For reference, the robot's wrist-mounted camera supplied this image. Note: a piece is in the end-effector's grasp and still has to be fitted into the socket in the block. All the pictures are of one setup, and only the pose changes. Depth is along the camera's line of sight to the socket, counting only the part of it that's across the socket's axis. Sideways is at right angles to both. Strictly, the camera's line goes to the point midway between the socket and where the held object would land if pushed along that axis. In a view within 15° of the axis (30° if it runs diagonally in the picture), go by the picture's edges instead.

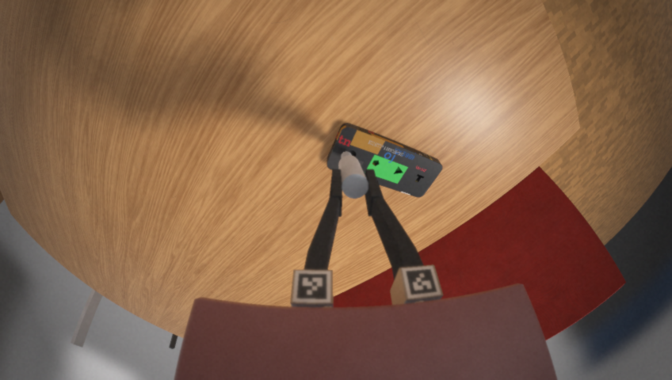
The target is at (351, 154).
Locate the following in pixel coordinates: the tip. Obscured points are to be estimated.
(345, 155)

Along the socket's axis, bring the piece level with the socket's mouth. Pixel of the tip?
(345, 154)

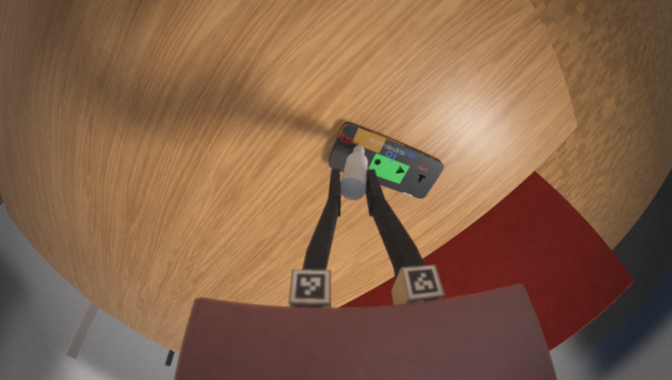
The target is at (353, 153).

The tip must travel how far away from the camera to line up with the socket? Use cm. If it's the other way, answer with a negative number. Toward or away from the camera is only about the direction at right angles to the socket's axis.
0.4

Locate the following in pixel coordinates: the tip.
(359, 148)

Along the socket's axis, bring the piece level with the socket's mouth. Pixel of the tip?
(358, 147)

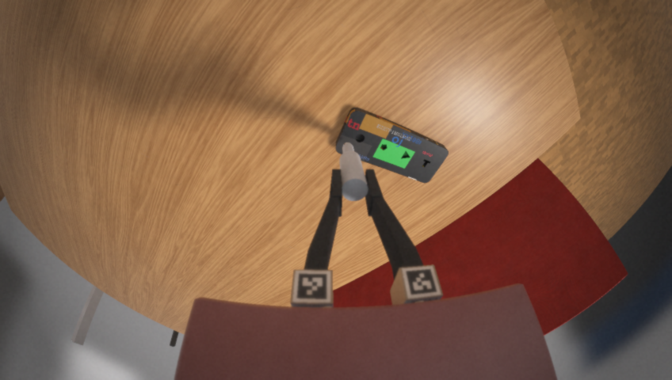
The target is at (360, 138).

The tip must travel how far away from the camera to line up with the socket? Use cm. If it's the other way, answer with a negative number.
0.0

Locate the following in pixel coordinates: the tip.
(347, 146)

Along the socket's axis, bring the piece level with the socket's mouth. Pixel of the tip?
(346, 140)

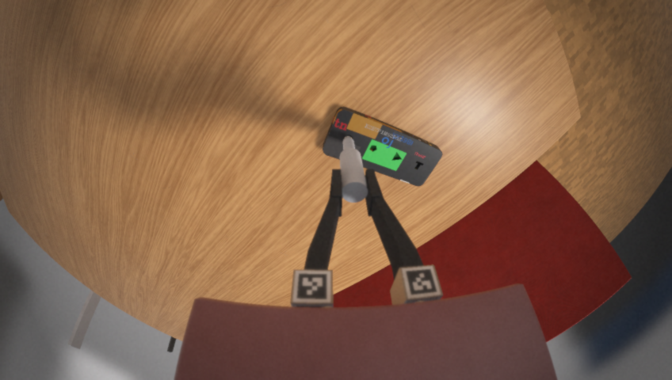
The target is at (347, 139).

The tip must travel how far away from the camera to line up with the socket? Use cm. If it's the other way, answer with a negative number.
0.0

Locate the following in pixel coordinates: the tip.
(348, 140)

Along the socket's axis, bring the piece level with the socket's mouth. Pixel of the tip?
(347, 139)

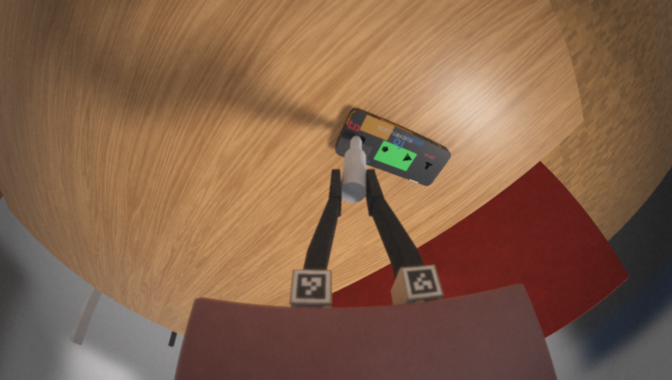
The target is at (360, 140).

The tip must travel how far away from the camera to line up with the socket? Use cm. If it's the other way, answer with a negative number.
0.3

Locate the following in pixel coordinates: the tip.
(356, 139)

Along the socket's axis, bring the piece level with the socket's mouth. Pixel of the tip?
(355, 137)

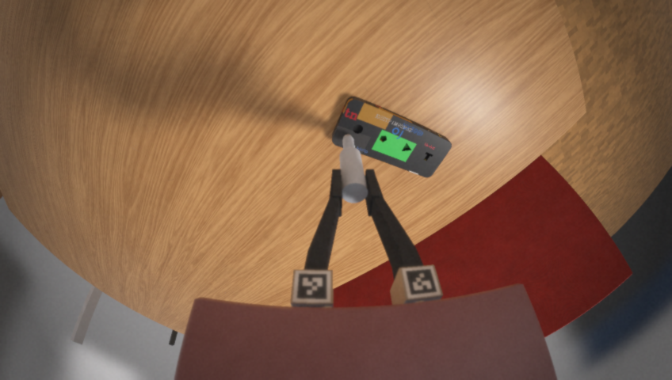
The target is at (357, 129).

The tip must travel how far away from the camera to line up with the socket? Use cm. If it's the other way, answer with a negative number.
-0.6

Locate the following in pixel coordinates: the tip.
(347, 138)

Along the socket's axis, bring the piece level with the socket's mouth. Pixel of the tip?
(347, 136)

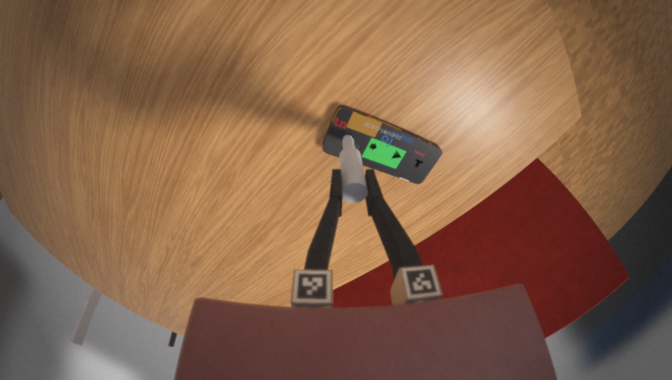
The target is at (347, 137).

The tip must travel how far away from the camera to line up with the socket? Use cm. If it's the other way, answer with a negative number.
0.0

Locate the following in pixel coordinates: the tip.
(347, 138)

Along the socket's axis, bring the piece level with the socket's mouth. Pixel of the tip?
(347, 137)

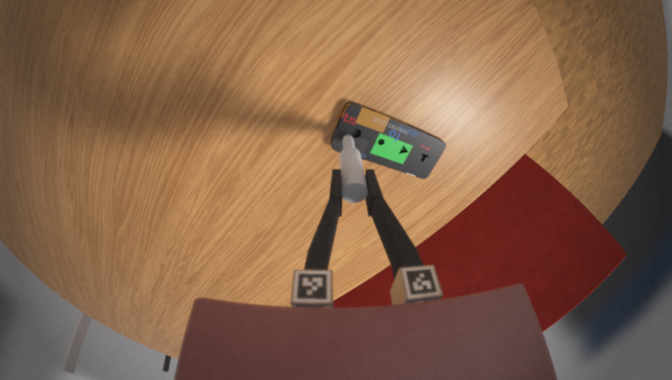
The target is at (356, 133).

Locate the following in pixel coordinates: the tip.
(347, 138)

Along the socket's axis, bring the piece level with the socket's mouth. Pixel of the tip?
(347, 137)
